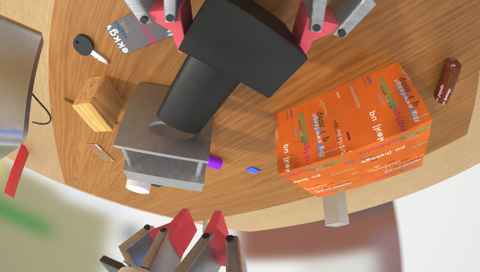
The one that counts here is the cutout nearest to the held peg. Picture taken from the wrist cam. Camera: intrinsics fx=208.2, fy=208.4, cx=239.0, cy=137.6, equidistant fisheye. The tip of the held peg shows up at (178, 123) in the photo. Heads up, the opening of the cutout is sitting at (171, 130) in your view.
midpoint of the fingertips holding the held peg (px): (241, 43)
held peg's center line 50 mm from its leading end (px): (206, 81)
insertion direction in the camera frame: [-0.27, 0.51, 0.82]
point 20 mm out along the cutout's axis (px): (170, 116)
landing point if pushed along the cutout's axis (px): (178, 129)
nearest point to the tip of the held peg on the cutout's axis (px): (171, 123)

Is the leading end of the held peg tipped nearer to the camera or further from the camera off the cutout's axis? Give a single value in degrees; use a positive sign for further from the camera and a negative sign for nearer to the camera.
-6

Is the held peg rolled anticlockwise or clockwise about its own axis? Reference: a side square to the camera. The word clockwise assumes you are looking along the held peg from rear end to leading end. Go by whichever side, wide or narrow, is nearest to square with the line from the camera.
anticlockwise
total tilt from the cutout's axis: 21°
